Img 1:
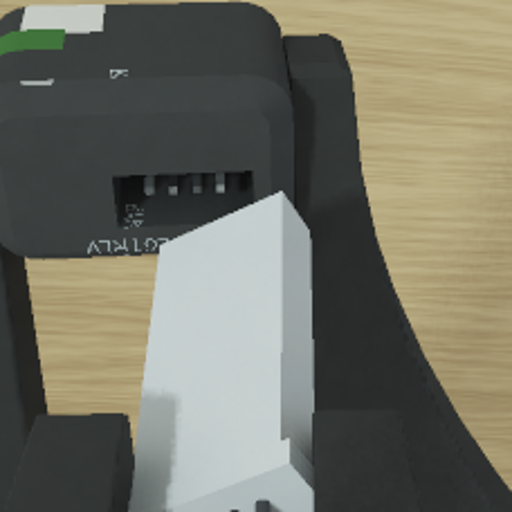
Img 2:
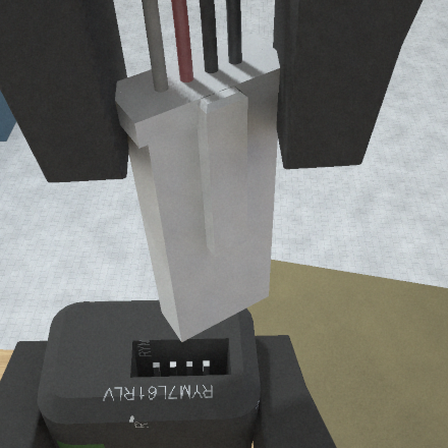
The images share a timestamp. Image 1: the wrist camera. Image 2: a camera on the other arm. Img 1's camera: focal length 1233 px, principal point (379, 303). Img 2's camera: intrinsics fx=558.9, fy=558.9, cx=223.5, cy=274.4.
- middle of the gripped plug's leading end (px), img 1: (235, 236)
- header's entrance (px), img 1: (185, 199)
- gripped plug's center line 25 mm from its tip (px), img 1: (222, 478)
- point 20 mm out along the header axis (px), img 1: (185, 353)
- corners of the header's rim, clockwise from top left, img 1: (111, 176), (253, 170), (255, 221), (117, 227)
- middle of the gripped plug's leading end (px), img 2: (215, 305)
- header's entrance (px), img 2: (181, 357)
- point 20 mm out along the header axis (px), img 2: (176, 237)
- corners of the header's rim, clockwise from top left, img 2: (132, 340), (228, 338), (231, 374), (130, 377)
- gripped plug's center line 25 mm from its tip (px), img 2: (202, 114)
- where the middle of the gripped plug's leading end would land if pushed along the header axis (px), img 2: (214, 345)
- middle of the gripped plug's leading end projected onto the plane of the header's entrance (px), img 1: (232, 182)

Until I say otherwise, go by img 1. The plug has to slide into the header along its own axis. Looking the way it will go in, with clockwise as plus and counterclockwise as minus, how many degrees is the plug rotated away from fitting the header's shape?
-29°

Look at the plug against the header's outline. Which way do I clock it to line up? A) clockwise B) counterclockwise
A

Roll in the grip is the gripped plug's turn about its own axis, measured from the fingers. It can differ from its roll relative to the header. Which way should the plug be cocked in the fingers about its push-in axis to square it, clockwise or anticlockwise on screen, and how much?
clockwise, 29°

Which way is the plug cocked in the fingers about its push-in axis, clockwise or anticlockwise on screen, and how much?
anticlockwise, 29°

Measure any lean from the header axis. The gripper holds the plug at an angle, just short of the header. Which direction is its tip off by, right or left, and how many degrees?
Right, 4 degrees

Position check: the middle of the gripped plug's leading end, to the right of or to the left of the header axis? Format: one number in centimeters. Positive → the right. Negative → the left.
0.4

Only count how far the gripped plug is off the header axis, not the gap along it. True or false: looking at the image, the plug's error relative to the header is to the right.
True

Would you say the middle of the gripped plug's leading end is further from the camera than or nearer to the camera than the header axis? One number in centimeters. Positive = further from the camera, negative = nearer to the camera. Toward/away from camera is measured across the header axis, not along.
-0.2

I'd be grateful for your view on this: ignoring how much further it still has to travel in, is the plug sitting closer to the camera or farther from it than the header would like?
closer

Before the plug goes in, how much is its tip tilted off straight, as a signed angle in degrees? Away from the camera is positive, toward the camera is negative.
-3°

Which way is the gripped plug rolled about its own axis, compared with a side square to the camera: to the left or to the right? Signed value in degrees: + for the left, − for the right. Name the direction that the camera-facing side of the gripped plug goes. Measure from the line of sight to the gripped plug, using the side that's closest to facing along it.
33
